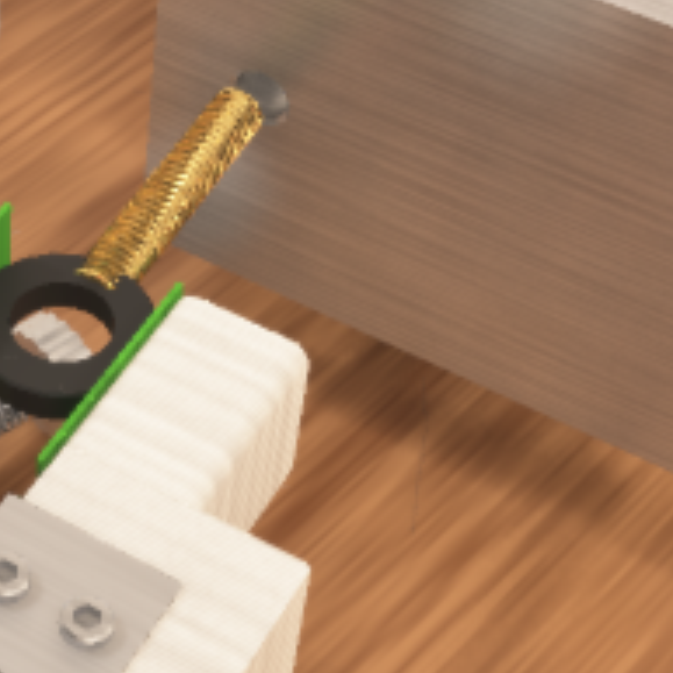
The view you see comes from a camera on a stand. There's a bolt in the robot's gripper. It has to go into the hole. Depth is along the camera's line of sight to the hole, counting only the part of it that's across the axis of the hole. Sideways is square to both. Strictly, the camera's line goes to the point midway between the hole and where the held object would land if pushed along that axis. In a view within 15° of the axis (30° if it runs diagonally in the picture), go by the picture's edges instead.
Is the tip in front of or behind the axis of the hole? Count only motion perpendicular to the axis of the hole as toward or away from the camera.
behind
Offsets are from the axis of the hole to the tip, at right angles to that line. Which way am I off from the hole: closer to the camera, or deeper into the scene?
Deeper into the scene.
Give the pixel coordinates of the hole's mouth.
(258, 97)
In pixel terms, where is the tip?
(239, 109)
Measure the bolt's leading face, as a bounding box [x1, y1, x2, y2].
[215, 87, 263, 131]
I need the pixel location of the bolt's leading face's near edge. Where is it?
(251, 94)
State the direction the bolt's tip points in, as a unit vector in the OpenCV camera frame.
[0.54, -0.56, 0.63]
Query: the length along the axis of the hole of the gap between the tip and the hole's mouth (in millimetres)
1.2 mm
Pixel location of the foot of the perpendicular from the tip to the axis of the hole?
(253, 104)
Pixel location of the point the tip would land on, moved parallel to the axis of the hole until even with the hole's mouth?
(244, 102)
